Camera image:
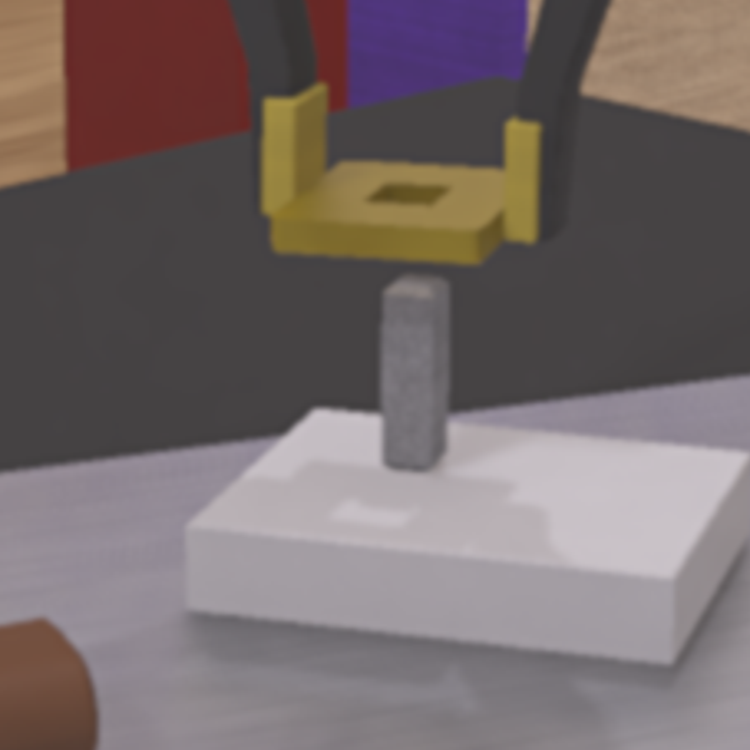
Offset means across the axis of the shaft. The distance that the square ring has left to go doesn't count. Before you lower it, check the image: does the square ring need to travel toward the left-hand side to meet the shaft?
No

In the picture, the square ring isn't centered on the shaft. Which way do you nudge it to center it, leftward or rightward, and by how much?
Rightward, 1.3 mm

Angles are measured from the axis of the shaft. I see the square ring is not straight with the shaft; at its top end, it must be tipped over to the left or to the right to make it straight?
It must be tipped to the right.

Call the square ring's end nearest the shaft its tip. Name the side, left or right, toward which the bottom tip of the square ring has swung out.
right

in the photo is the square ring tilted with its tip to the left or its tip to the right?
right
